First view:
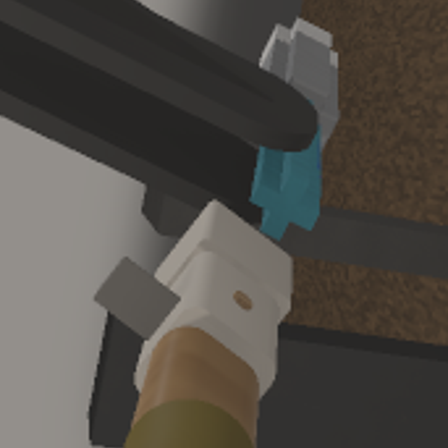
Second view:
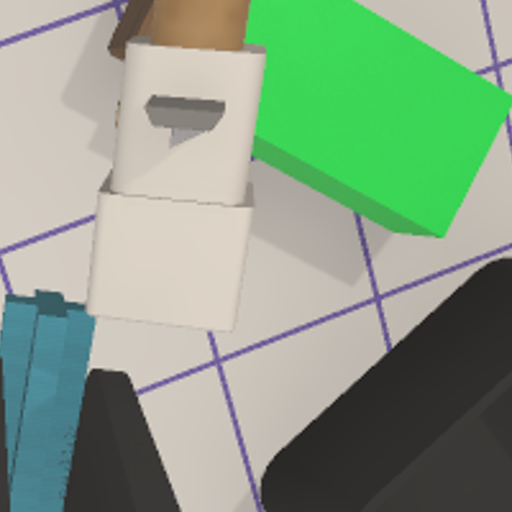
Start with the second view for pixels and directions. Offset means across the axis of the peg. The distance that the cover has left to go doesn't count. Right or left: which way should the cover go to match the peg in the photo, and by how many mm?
Left, 11 mm
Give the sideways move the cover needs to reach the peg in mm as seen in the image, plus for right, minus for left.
-11 mm
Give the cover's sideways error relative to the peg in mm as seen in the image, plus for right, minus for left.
+11 mm
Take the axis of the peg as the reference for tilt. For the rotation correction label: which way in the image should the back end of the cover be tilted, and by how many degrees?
Right, 3°
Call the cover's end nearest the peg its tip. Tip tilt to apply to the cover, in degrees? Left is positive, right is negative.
+3°
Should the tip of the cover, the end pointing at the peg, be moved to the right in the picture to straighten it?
No
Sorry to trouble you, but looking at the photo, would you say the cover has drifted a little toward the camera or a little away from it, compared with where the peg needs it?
toward
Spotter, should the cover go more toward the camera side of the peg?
No
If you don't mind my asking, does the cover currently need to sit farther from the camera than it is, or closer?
farther
